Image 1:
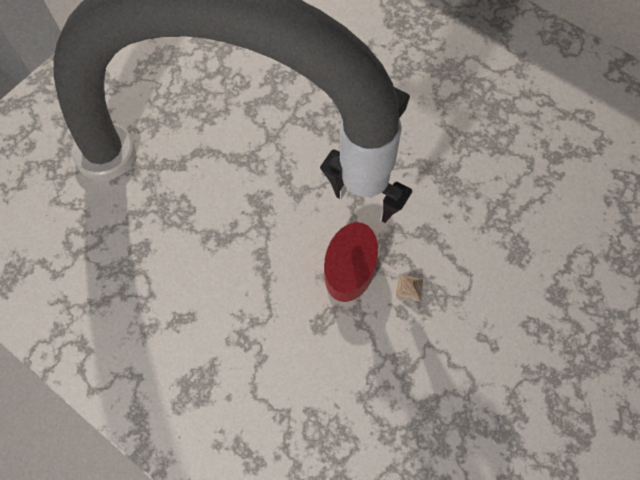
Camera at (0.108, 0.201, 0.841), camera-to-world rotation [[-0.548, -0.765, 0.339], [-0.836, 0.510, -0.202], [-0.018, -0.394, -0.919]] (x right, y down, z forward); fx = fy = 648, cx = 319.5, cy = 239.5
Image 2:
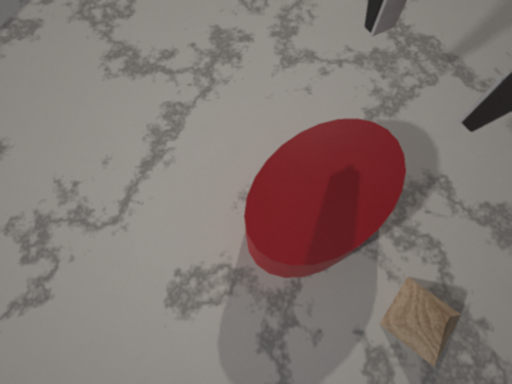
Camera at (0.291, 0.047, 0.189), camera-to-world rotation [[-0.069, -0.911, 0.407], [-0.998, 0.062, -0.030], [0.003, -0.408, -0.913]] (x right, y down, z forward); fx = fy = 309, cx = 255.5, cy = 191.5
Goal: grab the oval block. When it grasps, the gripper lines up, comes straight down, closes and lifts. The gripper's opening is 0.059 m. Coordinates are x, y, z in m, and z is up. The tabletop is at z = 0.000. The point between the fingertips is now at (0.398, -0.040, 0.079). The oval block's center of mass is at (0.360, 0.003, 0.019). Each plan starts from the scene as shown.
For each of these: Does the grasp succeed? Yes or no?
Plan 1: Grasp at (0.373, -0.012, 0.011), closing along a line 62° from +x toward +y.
No
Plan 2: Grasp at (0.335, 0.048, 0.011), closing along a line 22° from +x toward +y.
No
